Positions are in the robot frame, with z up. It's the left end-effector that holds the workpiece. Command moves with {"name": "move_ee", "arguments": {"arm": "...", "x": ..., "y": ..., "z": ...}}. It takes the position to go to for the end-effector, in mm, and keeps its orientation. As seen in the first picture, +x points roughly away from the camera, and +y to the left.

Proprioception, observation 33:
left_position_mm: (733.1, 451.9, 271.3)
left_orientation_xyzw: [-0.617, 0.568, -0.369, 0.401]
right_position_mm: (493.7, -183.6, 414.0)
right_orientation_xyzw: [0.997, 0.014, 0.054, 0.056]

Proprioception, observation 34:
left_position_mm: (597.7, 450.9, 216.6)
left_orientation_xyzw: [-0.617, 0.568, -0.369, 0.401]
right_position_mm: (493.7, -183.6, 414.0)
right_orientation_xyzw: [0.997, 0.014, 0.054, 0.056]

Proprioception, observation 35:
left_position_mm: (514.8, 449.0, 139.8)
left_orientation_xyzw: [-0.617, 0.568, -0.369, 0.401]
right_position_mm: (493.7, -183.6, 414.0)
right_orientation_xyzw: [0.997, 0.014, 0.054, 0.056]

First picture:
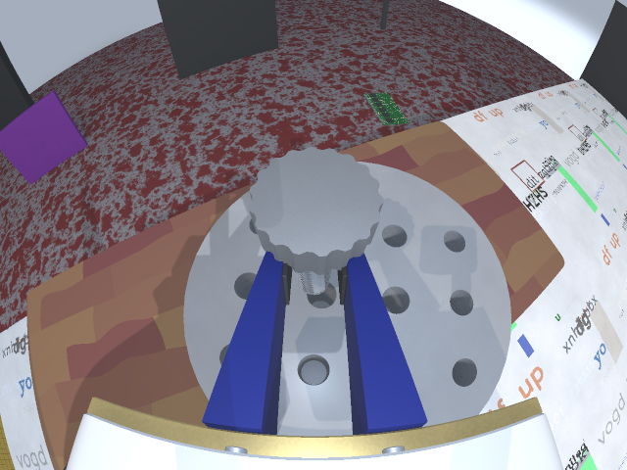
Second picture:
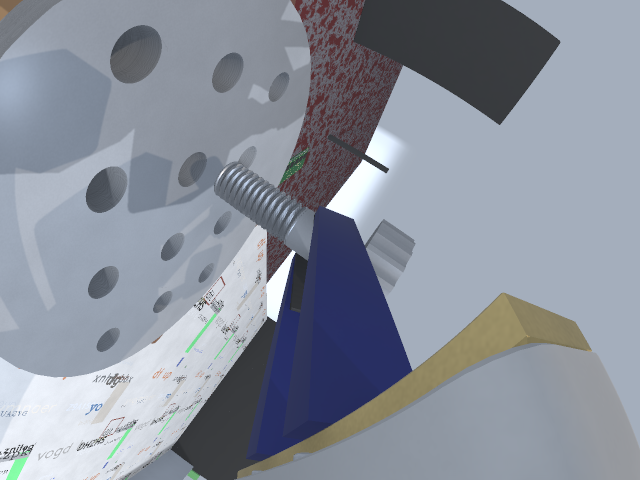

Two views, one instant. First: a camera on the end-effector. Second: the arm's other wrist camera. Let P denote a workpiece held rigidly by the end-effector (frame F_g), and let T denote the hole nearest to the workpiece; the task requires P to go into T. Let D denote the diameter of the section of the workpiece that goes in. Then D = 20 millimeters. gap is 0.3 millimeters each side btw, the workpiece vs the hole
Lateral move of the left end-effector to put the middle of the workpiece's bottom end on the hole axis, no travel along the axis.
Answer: {"name": "move_ee", "arguments": {"arm": "left", "x": 512.7, "y": 443.1, "z": 139.8}}
